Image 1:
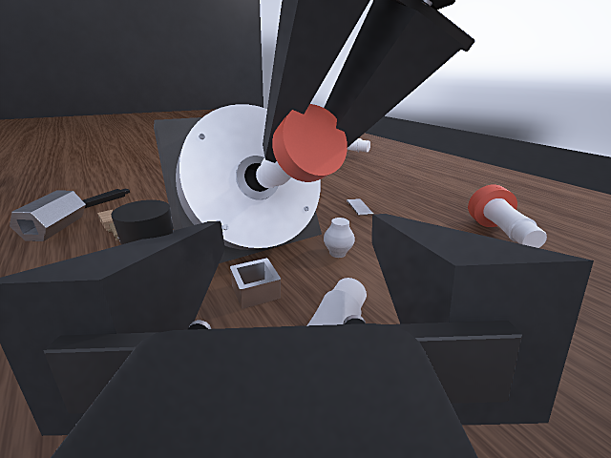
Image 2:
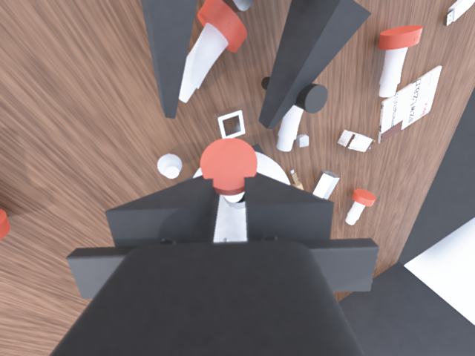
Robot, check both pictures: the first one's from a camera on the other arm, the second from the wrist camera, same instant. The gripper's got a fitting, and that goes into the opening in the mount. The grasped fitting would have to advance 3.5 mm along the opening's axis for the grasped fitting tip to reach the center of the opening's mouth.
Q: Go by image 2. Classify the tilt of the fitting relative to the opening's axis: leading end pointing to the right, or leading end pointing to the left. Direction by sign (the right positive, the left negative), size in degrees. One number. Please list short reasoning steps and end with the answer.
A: Leading end at [233, 193]
50 mm back along its center line: [230, 174]
If it were straight, that would be at [230, 174]
The difference has a component of 0.6 px to the right
At about 1.34 px/mm, that's 0.6 / 1.34 = 0.4 mm
Its rear end leans asin(0.4 / 50) = 0° that way
Final answer: 0
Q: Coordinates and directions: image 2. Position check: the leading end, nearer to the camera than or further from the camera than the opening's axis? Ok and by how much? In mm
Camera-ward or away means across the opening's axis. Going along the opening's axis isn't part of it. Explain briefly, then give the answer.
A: Image 2: leading end at [233, 193], opening at [239, 192]
Image 1: leading end at [267, 176], opening at [258, 177]
Let g be the gap along the axis, d the offset away from image 2's camera, and s the offset to the right in image 2
s ≈ -5.4 mm
In image 2 it looks -0.1 mm out along the axis: 0.29 g + 0.96 d + 0.04 s = -0.1
In image 1 it looks 5.5 mm out along the axis: 0.42 g - 0.65 d - 0.63 s = 5.5
Solving: g = 3.5 mm, d = -0.9 mm
Final answer: Nearer, 0.9 mm
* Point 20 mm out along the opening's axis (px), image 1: [268, 169]
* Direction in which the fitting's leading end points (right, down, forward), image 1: [-0.46, 0.11, 0.88]
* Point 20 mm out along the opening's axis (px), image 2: [238, 186]
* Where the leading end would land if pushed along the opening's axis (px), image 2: [233, 194]
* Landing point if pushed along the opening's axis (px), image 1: [265, 177]
